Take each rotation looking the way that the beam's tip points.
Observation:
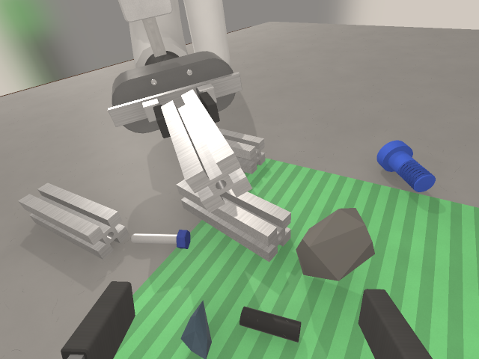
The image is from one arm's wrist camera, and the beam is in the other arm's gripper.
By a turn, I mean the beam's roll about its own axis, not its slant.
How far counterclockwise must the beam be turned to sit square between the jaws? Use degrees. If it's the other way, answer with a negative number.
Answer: 13.3
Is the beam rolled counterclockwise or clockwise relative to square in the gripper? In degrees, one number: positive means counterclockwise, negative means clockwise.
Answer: -13.3
